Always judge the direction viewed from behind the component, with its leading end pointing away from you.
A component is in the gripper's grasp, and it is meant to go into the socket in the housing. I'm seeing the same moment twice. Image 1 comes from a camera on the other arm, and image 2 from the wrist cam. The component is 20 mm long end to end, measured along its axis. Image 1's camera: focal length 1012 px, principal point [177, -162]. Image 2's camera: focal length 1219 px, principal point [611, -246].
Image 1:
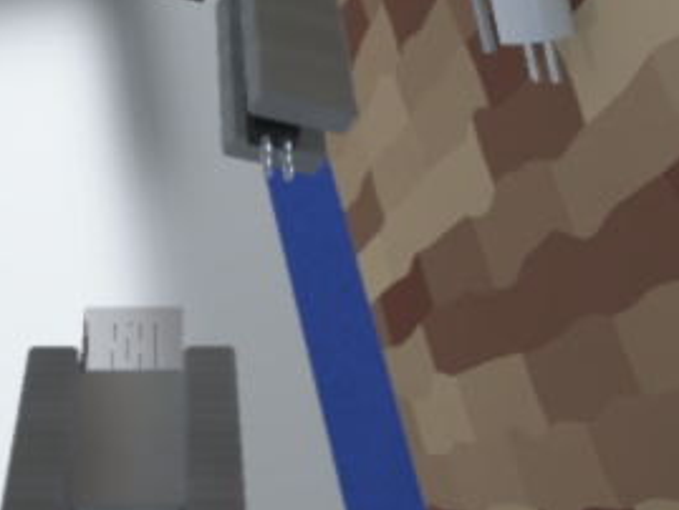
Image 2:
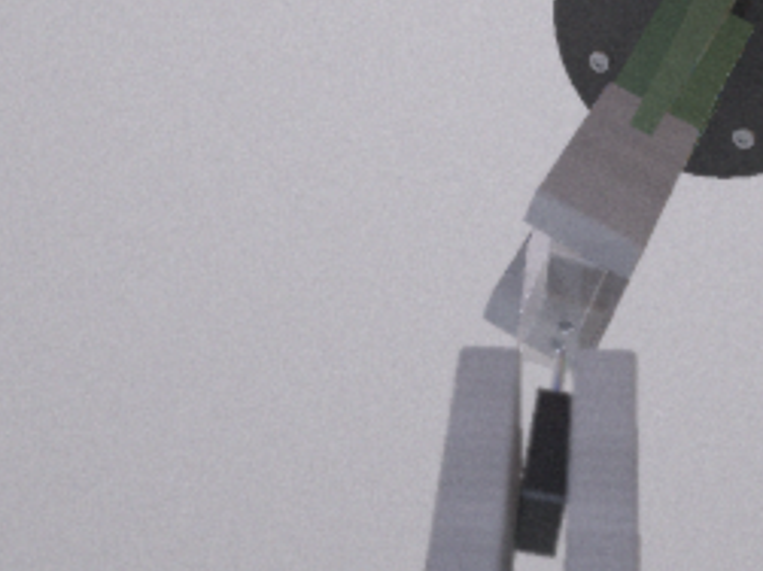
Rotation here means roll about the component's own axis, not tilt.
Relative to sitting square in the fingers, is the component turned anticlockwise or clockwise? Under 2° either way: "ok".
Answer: clockwise

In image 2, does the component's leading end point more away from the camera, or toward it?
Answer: away
